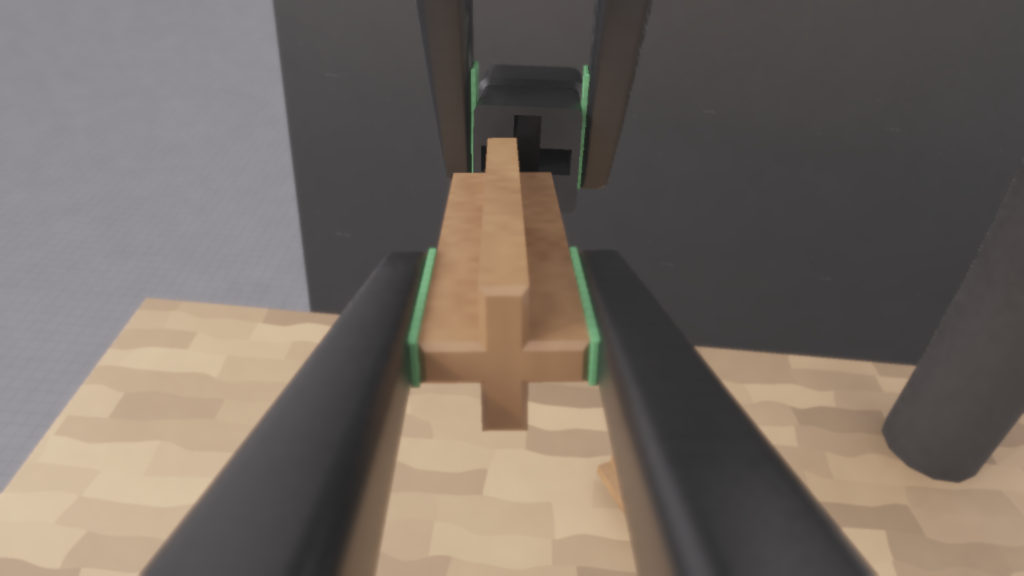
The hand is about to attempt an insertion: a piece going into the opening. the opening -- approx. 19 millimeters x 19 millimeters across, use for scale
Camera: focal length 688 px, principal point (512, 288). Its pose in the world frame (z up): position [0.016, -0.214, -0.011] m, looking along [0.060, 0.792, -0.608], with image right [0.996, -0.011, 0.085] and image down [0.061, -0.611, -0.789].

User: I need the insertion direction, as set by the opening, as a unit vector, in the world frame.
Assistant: [0.08, 0.98, -0.19]
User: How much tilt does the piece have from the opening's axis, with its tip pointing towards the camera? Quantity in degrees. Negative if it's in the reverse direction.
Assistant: -1
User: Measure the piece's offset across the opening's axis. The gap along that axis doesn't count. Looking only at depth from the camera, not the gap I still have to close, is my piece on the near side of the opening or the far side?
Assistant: It's on the far side.
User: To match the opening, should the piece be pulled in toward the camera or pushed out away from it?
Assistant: Pulled in
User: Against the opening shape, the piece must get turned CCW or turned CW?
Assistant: CW
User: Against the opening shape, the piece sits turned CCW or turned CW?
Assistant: CCW
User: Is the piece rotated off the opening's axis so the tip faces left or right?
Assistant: left
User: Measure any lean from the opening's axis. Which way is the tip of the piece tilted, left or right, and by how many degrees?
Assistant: Left, 4 degrees
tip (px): (502, 184)
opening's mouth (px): (526, 160)
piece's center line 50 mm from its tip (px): (503, 300)
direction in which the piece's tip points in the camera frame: [-0.02, -0.44, 0.90]
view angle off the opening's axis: 16°
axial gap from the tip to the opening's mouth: 13 mm
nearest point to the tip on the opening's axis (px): (523, 179)
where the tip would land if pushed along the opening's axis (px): (506, 165)
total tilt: 4°
